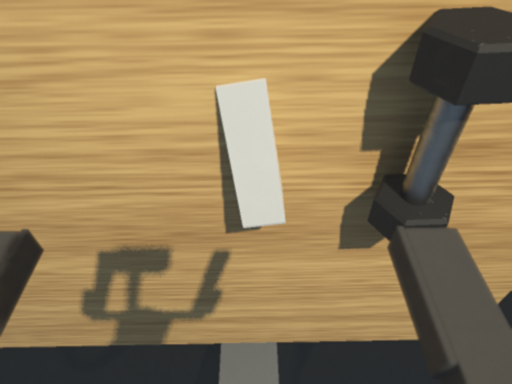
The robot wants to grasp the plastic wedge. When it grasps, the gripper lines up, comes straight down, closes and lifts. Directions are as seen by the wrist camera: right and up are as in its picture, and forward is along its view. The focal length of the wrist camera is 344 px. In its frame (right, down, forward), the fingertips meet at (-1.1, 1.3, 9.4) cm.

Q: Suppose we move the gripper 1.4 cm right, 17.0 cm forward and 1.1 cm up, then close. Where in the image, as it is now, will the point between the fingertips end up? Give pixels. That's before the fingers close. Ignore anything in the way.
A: (260, 193)

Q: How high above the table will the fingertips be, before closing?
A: 3.9 cm

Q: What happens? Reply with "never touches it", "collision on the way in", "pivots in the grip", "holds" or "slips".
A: never touches it

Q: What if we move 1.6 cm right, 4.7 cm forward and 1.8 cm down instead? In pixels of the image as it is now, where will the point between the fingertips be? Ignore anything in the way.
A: (266, 267)

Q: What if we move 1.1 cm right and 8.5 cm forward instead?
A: (255, 216)

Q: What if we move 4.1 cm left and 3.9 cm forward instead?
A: (121, 224)

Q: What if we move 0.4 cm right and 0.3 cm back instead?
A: (229, 239)
